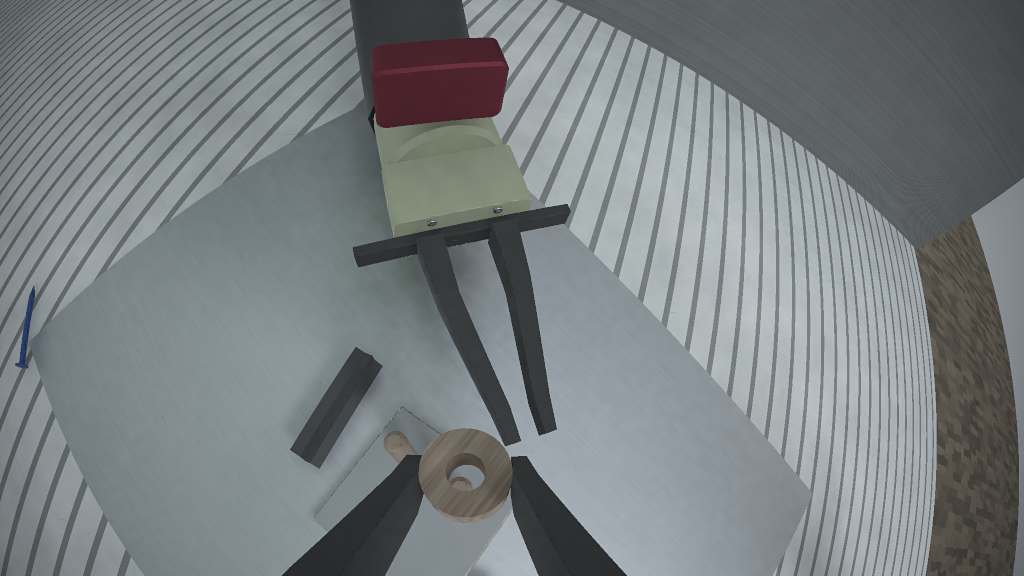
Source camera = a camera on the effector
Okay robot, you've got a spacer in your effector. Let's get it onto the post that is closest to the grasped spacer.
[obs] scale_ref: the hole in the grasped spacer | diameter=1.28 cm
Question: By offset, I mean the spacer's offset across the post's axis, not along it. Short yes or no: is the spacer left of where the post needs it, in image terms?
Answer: No
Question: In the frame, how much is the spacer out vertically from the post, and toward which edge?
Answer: 1 mm, toward the top edge
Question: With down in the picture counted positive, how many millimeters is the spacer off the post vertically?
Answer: -1 mm
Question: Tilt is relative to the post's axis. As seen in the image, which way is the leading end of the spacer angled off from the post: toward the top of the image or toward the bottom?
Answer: bottom
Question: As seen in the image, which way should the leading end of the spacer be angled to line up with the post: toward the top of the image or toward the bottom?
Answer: top
